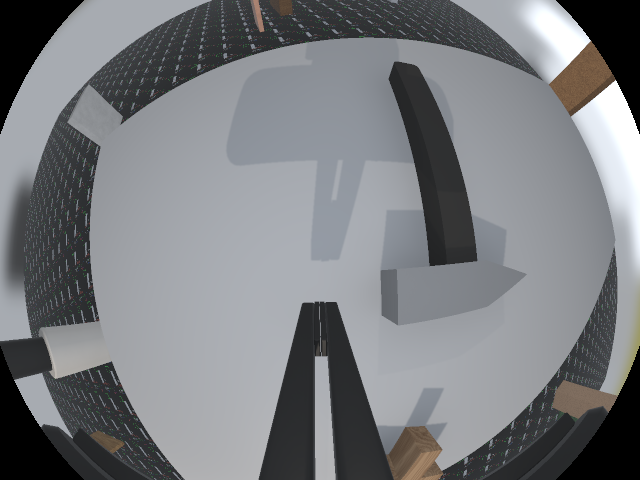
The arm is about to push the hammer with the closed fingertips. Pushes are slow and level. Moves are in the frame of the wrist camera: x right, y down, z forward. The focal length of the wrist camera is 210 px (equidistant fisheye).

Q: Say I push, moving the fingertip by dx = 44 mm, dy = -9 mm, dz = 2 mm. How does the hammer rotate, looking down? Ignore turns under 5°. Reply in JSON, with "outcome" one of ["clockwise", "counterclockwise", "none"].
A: {"outcome": "none"}
